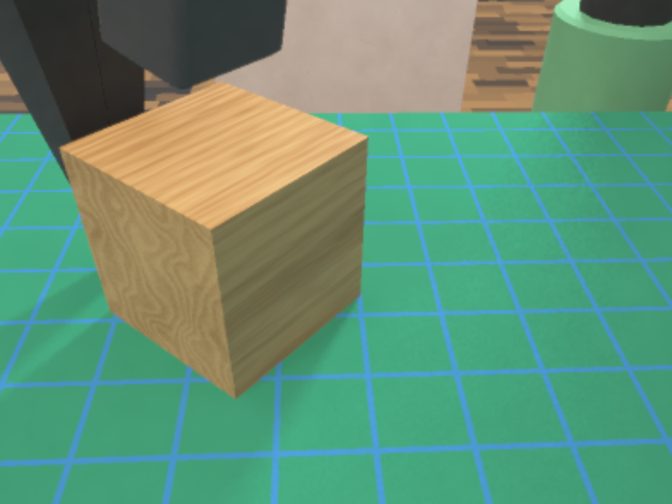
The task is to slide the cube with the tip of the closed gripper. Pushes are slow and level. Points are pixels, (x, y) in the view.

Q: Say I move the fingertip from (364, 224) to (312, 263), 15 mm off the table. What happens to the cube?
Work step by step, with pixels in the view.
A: In the view, it goes mostly left.
The center of mass is at (228, 230). Projected to the push's height, it's at (233, 268).
The push's line passes below the center of mass.
Pushing left, below the center of mass, turns it clockwise.
Answer: It slides, and turns clockwise by about 10° (seen from above).
